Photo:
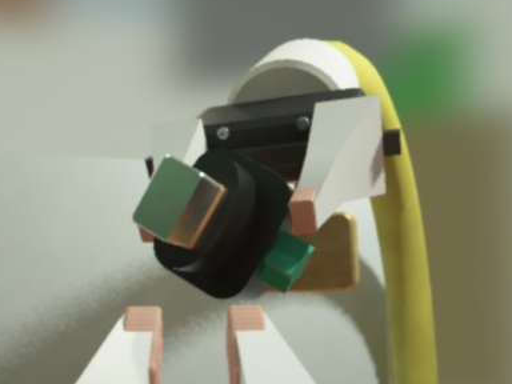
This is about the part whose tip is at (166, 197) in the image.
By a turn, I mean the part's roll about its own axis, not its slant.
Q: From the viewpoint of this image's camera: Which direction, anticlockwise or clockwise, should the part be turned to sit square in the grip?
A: anticlockwise
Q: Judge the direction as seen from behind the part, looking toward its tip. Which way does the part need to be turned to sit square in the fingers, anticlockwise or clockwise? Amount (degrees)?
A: clockwise, 32°
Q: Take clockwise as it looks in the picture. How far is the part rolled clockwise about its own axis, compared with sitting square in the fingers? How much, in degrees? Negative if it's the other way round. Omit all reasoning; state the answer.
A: 32
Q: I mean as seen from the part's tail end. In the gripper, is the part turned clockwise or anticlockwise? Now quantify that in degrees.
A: anticlockwise, 32°
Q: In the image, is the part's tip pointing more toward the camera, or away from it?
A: toward
